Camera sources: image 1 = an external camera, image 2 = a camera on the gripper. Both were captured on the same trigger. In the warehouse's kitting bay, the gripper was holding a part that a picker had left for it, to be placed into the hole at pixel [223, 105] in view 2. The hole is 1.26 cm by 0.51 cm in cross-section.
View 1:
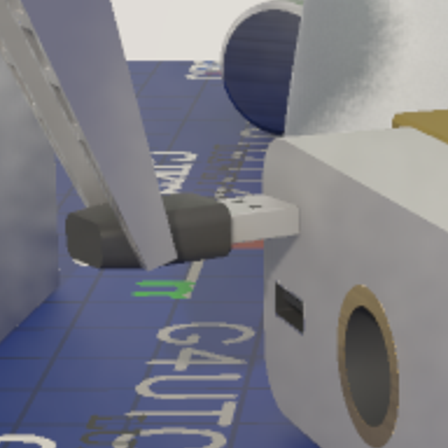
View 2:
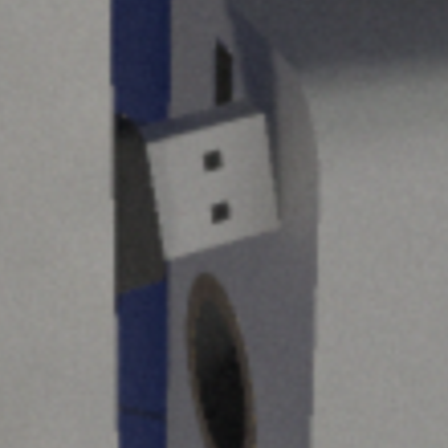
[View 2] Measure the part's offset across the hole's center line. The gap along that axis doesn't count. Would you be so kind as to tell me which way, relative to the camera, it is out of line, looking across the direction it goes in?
Toward the camera

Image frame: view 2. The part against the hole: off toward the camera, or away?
toward the camera

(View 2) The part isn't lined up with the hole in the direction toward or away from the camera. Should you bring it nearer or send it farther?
Farther

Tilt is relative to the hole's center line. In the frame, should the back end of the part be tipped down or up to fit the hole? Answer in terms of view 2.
up

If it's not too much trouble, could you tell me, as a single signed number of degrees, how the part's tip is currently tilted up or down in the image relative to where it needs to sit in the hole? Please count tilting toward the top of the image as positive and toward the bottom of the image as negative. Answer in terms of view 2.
+7°

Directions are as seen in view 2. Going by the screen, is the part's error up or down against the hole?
The error is down on the screen.

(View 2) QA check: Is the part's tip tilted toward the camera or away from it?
The tip is tilted 3° toward the camera.

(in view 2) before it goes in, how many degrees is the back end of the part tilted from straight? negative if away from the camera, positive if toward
-3°

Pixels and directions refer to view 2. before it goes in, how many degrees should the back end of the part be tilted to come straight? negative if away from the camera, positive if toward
+3°
